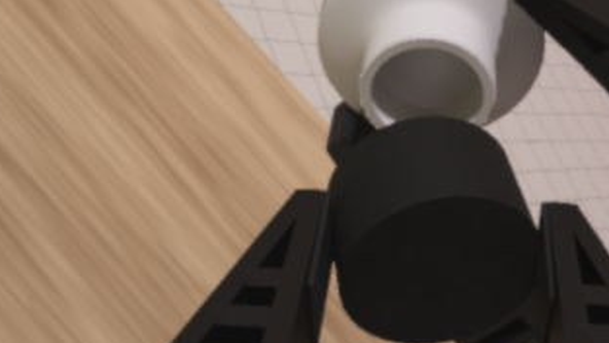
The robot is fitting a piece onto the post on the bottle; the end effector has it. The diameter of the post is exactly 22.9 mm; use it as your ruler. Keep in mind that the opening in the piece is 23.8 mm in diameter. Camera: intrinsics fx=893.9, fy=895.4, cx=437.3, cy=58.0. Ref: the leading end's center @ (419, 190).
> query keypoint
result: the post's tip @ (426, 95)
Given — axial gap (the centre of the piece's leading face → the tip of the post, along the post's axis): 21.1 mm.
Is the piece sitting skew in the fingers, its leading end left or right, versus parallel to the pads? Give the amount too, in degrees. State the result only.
Left, 13°
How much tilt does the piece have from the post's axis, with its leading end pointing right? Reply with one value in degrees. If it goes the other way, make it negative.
-13
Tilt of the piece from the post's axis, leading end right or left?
Left
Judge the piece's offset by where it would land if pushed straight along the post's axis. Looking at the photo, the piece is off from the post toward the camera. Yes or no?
No
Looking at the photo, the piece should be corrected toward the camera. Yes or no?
Yes
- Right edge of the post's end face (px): (493, 100)
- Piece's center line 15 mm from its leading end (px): (440, 265)
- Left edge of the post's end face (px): (360, 90)
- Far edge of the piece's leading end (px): (414, 257)
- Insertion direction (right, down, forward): [0.03, -0.55, 0.84]
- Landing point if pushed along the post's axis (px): (426, 104)
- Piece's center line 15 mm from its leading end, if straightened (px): (414, 266)
